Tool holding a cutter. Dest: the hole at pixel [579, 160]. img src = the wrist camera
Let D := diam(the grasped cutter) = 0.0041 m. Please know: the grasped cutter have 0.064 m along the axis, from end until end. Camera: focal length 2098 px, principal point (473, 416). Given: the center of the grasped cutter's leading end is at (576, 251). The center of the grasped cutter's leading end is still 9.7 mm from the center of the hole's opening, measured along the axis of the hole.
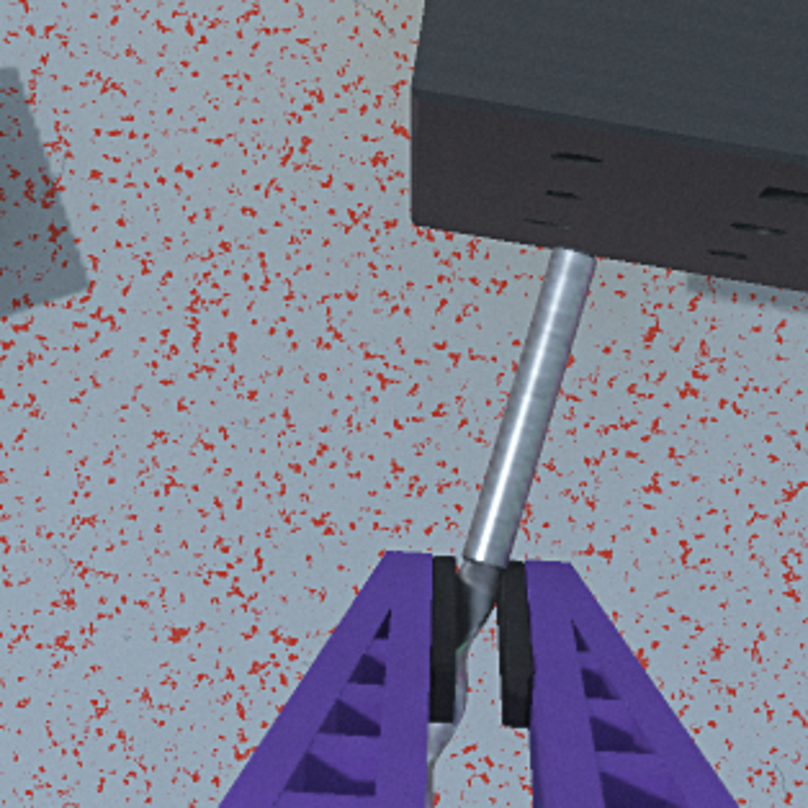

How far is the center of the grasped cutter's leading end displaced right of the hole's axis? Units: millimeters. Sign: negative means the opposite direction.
1.1
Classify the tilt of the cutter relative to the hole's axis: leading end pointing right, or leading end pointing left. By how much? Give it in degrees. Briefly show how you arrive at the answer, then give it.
Leading end at (576, 251)
30 mm back along its center line: (479, 578)
If it were straight, that would be at (520, 588)
The difference has a component of 42.2 px left
At about 11.47 px/mm, that's 42.2 / 11.47 = 3.7 mm
Its rear end leans asin(3.7 / 30) = 7° that way, so its leading end points right
Final answer: right, 7°
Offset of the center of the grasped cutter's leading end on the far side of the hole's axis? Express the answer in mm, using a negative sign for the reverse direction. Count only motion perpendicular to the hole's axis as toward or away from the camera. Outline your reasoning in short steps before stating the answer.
Leading end at (576, 251), hole at (579, 160)
Gap along the axis ≈ 9.7 mm
Pushed straight in, it lands at (594, 143)
Its miss has a component of 19.2 px towards the camera
Scale that way ≈ 2.13 px/mm
Offset = 19.2 / 2.13 = 9.0 mm
Final answer: -9.0
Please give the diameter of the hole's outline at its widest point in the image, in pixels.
50 px
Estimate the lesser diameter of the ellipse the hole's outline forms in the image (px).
9 px
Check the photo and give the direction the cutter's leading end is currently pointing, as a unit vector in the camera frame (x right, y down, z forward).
[0.28, -0.96, 0.07]
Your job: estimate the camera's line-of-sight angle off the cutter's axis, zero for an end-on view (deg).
81°
